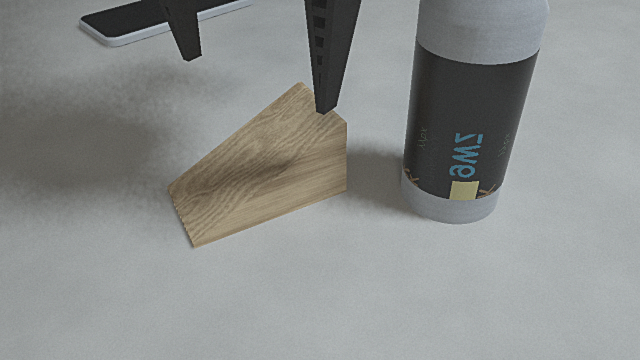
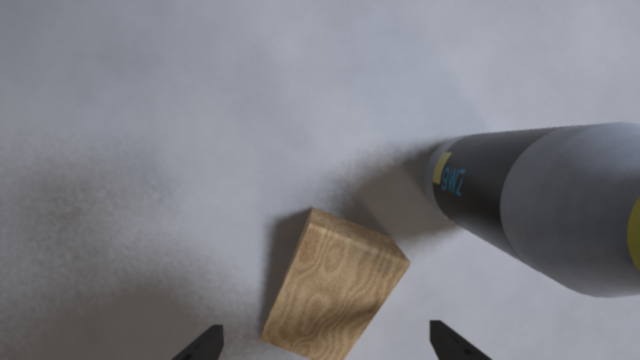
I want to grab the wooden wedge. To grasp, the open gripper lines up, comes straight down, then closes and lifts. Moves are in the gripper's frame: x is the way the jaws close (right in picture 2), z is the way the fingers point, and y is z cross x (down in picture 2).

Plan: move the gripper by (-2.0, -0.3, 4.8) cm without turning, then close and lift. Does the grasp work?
No

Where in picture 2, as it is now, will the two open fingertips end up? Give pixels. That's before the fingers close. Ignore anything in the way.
(209, 280) and (361, 277)

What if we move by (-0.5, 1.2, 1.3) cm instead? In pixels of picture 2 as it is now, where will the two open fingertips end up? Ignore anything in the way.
(222, 346) and (408, 342)
